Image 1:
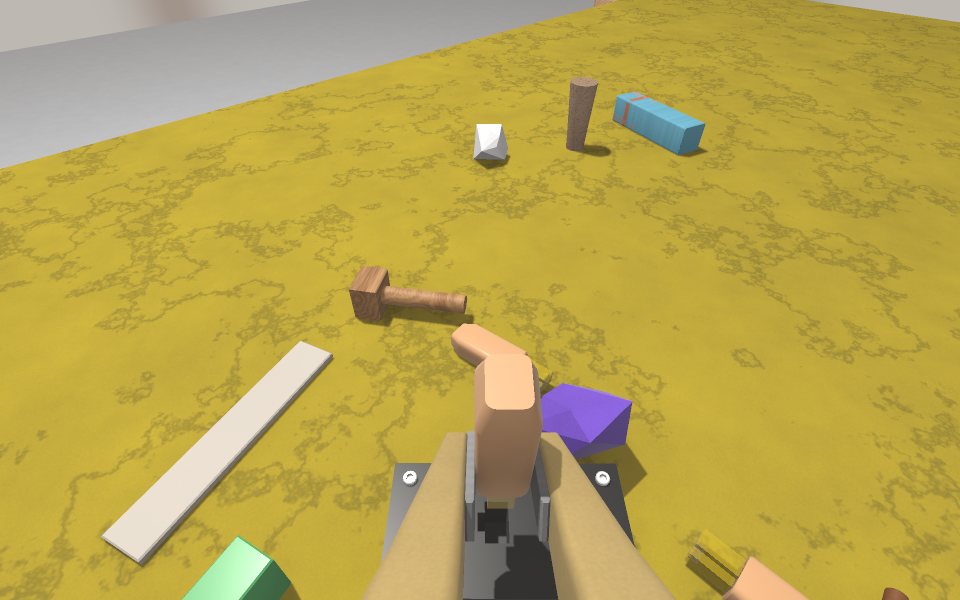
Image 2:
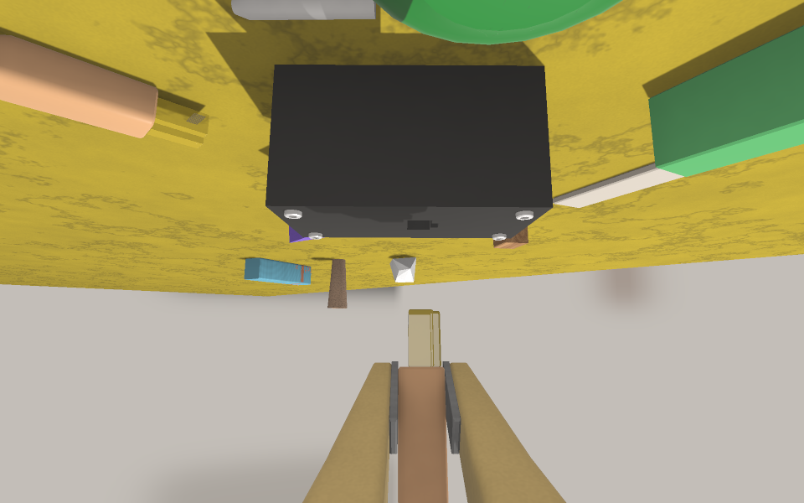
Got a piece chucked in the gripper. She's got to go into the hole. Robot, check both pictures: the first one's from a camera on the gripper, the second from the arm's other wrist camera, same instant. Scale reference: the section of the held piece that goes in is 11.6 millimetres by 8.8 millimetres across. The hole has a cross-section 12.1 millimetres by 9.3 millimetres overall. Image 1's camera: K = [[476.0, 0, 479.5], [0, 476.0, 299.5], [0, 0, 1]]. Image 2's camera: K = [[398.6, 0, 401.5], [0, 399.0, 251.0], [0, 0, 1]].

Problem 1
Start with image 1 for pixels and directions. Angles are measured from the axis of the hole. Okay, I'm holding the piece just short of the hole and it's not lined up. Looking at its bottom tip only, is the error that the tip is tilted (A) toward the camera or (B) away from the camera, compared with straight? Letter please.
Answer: B
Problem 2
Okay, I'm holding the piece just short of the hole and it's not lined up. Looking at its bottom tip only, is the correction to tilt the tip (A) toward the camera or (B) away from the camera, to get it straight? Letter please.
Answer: A
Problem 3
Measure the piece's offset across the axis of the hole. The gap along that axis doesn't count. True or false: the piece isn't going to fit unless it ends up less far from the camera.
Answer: False
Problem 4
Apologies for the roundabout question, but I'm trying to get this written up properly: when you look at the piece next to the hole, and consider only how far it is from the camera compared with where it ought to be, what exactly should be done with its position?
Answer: Move it farther from the camera
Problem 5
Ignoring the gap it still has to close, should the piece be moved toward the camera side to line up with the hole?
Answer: No
